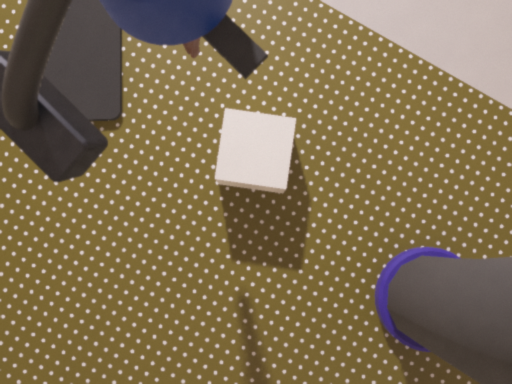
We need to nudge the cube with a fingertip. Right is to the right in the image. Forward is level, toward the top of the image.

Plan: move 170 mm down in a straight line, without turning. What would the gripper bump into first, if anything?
The table
